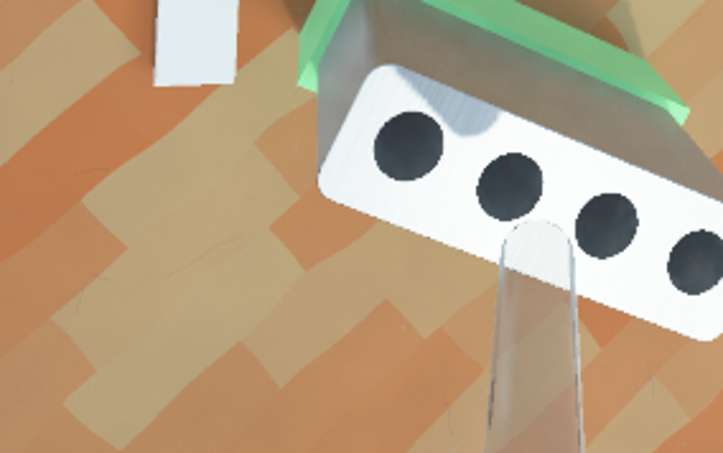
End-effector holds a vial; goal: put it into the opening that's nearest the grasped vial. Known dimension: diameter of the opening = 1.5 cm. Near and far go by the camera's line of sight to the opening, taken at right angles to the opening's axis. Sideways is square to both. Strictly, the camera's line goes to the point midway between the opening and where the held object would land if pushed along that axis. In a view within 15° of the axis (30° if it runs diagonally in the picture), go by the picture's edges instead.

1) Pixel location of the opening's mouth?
(510, 186)
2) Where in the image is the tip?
(537, 253)
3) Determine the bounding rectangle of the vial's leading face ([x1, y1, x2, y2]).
[503, 220, 570, 287]
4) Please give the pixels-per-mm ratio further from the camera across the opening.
4.4
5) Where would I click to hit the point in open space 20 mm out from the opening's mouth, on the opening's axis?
(530, 238)
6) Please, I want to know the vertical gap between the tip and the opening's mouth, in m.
0.0278 m
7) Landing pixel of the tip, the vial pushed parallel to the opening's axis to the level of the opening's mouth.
(508, 179)
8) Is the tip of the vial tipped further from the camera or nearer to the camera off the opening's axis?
further
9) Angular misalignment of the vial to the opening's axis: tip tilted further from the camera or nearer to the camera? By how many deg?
further, 6 degrees
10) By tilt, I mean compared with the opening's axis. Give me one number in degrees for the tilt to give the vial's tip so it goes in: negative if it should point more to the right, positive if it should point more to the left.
+12°
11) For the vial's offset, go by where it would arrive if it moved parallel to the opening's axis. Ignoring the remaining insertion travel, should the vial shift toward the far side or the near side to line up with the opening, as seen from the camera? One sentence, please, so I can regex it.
It should shift toward the far side.
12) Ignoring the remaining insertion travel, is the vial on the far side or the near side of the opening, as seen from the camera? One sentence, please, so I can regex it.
It is on the near side.
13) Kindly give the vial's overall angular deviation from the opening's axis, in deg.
14 degrees
